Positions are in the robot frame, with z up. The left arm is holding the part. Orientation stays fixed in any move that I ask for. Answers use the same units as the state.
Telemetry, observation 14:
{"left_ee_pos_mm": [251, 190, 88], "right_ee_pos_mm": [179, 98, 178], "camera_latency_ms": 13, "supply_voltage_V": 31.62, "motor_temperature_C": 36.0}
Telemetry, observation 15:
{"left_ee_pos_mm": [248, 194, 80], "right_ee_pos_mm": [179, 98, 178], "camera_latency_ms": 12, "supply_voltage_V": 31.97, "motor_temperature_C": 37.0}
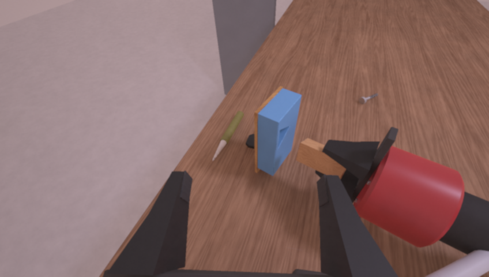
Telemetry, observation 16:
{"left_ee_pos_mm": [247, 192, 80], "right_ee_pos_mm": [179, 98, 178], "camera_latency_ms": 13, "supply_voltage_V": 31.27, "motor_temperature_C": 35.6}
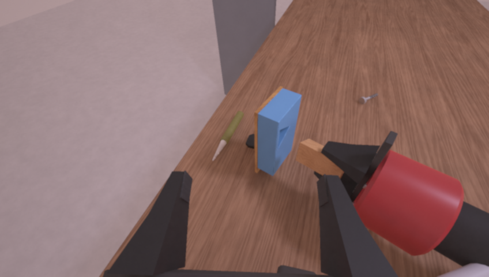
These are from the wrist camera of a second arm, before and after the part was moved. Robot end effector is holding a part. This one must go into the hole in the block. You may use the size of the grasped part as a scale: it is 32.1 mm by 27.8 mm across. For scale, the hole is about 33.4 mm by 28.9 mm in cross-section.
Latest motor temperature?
35.6 C

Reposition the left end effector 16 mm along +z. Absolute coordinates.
[247, 192, 96]

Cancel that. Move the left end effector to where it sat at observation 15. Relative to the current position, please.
[1, 2, 0]
